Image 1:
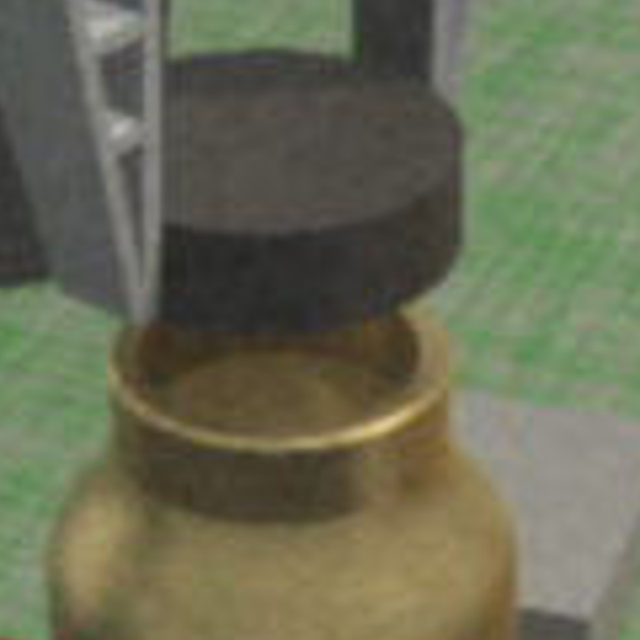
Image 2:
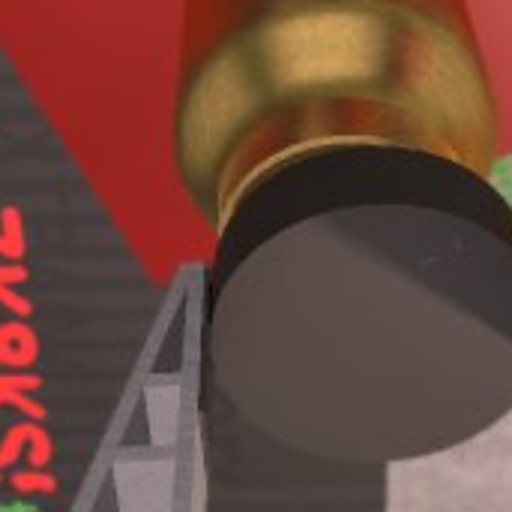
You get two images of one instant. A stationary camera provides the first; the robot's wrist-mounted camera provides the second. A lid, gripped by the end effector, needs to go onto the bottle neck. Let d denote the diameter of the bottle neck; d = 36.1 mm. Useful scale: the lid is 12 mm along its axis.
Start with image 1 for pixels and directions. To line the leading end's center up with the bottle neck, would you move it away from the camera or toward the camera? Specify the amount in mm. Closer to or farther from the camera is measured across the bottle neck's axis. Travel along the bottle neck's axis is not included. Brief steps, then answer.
Image 1: leading end at [264, 237], bottle neck at [280, 349]
Image 2: leading end at [370, 275], bottle neck at [347, 245]
Let g be the gap along the axis, d the offset away from image 1's camera, and s the offset to the right in image 1
s ≈ -1.4 mm
In image 1 it looks 11.6 mm out along the axis: 0.86 g + 0.52 d = 11.6
In image 2 it looks 4.0 mm out along the axis: 0.64 g - 0.48 d + 0.61 s = 4.0
Solving: g = 10.9 mm, d = 4.4 mm
Answer: 4.4 mm toward

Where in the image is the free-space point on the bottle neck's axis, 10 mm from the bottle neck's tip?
[278, 265]

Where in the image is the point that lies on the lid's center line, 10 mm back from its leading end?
[262, 150]

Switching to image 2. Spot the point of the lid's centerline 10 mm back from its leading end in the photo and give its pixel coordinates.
[377, 330]

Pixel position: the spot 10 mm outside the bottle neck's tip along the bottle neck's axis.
[352, 295]

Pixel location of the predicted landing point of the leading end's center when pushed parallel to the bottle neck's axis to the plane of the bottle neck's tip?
[363, 222]

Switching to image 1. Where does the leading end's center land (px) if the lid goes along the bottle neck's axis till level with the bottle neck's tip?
[266, 327]
